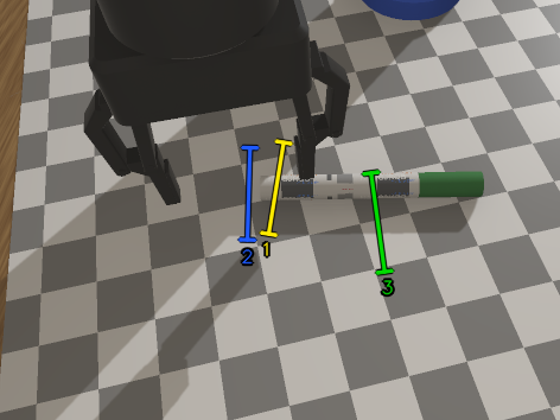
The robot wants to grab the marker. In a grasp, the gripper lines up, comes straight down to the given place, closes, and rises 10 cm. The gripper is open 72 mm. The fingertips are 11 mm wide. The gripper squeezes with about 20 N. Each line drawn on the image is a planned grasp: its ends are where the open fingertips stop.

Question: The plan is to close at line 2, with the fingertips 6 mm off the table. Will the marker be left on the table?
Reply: Yes.
